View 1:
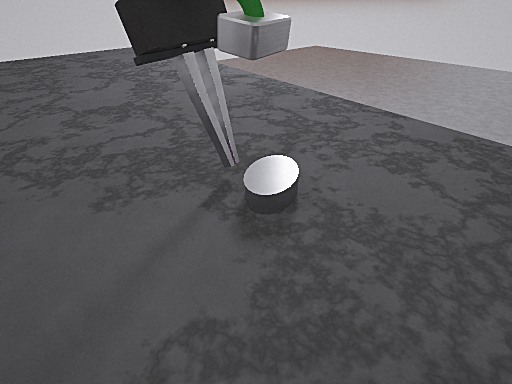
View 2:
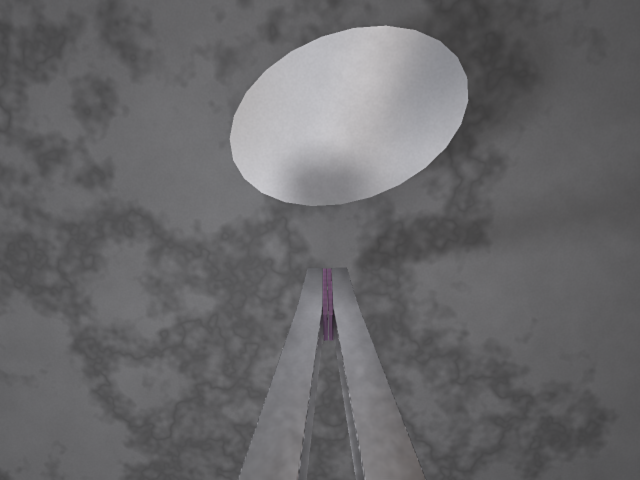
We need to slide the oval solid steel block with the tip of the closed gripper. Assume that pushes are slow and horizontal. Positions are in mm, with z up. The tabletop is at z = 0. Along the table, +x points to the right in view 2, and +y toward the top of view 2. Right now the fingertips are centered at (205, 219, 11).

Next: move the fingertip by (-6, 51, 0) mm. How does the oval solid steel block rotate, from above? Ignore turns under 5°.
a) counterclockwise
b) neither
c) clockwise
c
